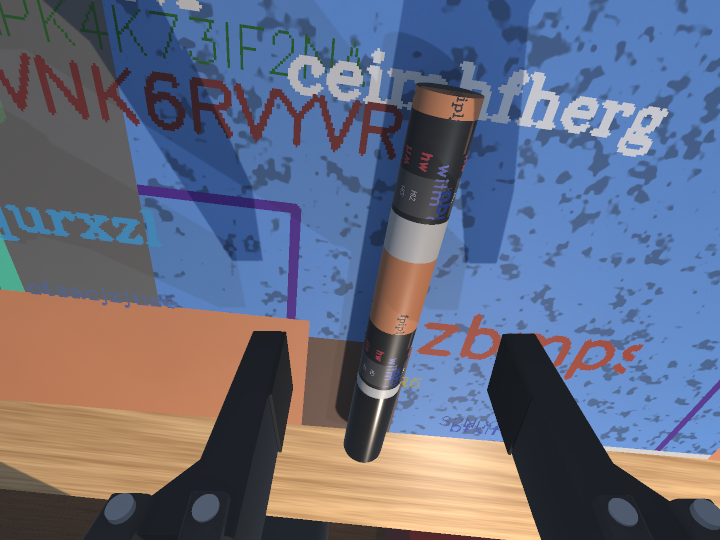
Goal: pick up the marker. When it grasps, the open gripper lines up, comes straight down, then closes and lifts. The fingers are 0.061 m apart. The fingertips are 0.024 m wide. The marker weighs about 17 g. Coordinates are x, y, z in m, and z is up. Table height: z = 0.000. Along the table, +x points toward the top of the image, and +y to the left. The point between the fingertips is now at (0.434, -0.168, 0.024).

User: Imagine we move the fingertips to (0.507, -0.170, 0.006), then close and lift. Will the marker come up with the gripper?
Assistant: Yes.

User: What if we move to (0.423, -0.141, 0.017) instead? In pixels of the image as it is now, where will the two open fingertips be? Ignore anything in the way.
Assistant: (214, 369) and (399, 370)

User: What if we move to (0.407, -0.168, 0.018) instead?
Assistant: (300, 402) and (474, 404)
